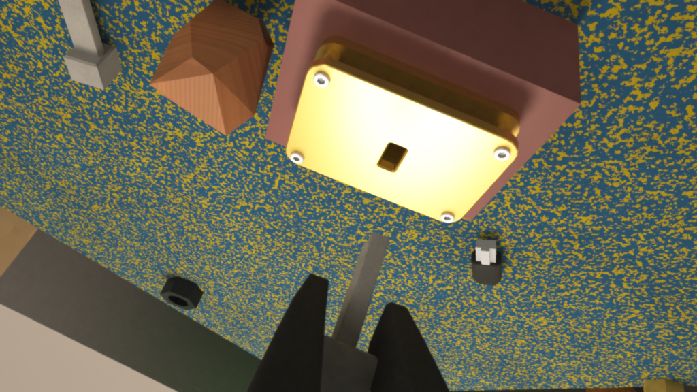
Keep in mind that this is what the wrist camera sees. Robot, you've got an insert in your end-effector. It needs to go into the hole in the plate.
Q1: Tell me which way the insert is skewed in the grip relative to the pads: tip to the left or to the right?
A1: Right
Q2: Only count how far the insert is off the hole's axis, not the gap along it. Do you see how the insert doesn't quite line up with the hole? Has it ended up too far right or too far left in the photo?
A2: It's ended up too far right.
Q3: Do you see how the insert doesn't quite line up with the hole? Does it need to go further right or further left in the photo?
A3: It needs to go further left.
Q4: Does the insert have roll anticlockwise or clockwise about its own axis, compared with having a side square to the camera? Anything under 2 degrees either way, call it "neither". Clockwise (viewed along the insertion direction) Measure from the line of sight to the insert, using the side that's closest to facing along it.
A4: Clockwise
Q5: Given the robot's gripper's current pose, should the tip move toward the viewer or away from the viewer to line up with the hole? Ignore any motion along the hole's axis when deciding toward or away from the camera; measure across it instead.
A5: Toward
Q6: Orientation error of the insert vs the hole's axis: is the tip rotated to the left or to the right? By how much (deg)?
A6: 2.6 degrees right
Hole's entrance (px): x=391, y=158
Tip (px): x=375, y=244
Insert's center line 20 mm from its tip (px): x=357, y=298
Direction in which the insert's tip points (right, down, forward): [0.30, -0.76, 0.58]
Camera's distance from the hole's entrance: 18.1 cm
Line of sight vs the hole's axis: 47.6 degrees
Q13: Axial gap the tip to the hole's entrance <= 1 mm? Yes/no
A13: No
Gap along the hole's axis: 35.4 mm
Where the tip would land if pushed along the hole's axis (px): x=396, y=165
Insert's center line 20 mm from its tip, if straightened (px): x=360, y=298
